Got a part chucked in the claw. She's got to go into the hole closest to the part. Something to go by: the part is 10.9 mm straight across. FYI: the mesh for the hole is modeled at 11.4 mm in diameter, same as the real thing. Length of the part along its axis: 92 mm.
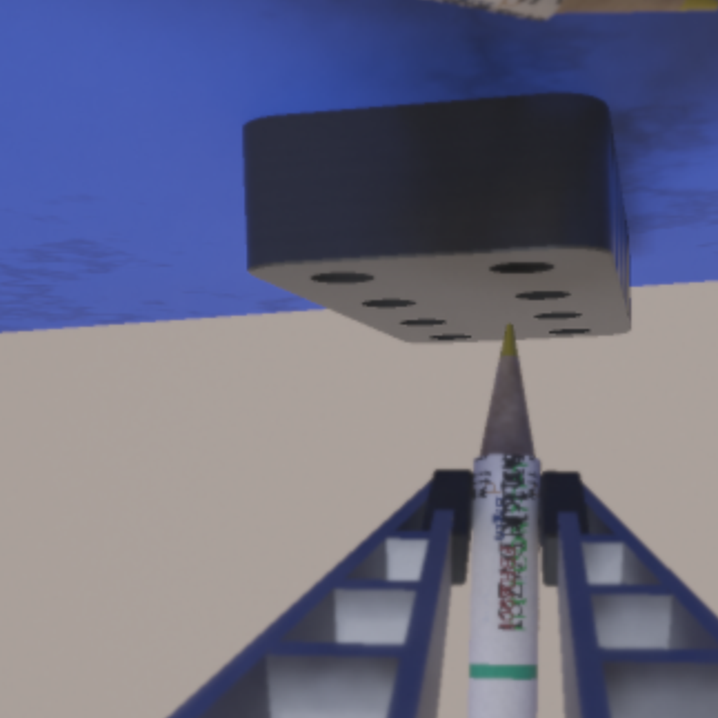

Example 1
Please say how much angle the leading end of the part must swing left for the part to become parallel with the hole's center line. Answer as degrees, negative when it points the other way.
3

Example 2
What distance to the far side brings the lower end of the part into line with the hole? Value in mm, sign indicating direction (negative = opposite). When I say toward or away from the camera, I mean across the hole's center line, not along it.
7.1

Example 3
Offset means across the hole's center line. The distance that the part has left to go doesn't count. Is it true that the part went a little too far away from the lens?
No

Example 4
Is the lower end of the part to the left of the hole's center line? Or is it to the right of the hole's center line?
left

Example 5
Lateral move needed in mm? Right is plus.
2.3 mm

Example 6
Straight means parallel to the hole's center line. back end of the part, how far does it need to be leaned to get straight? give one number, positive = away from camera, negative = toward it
+10°

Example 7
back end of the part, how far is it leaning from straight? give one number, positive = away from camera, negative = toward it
-10°

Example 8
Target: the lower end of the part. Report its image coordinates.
x=509, y=324

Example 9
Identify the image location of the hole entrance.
x=521, y=267

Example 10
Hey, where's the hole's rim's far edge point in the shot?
x=521, y=273

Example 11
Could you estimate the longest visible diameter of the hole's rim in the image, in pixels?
66 px

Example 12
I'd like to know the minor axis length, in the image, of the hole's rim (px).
12 px

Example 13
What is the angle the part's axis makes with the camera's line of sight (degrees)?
73°

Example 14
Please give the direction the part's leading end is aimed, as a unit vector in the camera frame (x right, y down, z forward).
[0.02, -0.99, 0.14]

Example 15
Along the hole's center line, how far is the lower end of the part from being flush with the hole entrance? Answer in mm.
10.6 mm

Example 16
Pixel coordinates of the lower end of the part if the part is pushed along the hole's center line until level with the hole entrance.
x=507, y=260
